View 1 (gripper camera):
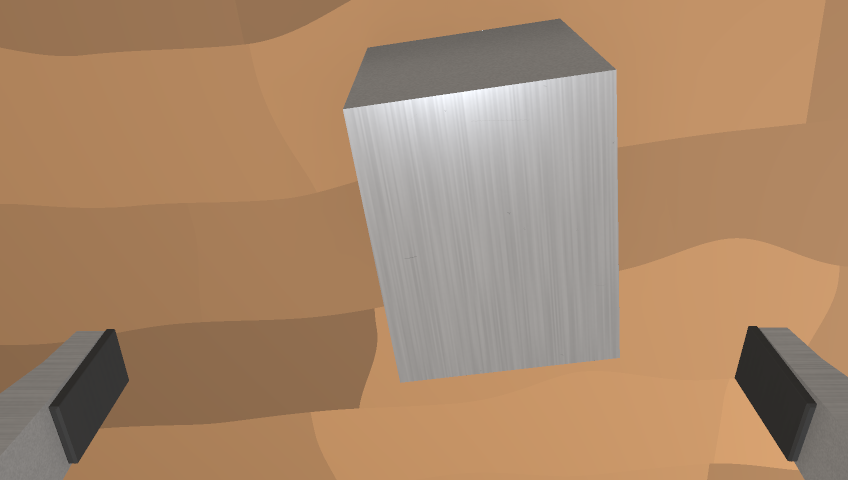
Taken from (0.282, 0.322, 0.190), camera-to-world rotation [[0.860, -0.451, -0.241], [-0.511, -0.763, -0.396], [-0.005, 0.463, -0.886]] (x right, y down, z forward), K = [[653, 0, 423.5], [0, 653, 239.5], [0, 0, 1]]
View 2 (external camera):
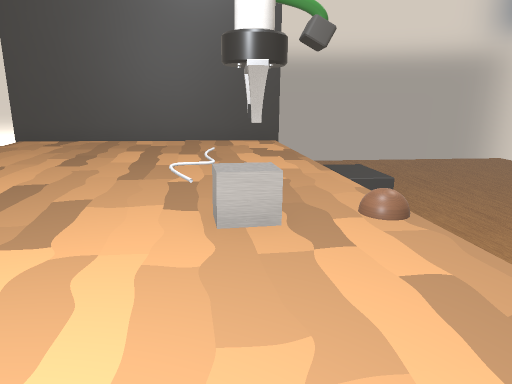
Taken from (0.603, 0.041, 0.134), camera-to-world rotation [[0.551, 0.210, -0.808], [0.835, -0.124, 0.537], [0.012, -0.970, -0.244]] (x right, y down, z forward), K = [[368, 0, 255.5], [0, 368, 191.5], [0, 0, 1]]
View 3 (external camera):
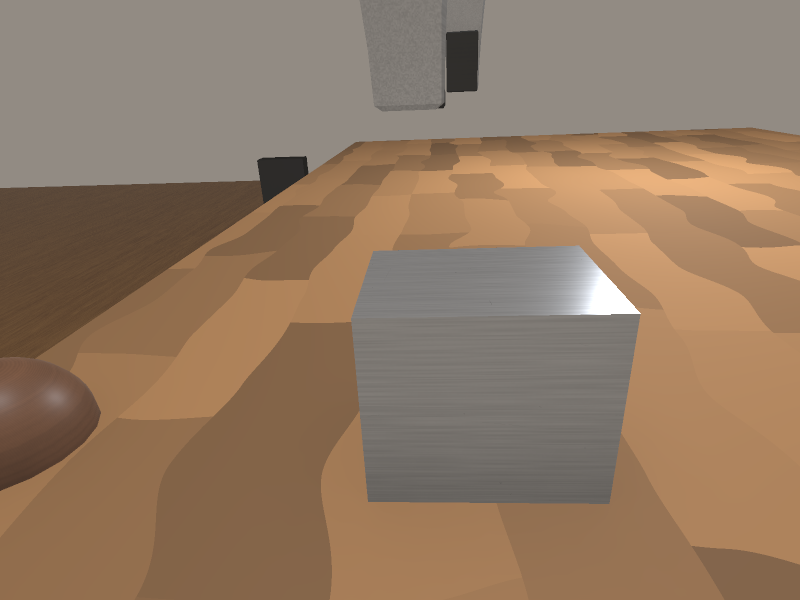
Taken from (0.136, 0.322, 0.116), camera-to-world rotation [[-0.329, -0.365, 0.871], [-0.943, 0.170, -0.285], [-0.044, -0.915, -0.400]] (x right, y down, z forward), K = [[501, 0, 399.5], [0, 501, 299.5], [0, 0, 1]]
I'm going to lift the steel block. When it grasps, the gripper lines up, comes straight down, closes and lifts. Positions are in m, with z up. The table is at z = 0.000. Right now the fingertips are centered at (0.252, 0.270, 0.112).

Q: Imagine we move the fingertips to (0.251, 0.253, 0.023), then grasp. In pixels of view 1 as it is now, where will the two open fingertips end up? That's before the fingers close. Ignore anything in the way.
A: (294, 199) and (623, 197)

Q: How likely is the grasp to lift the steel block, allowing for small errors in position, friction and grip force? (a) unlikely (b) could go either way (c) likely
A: b
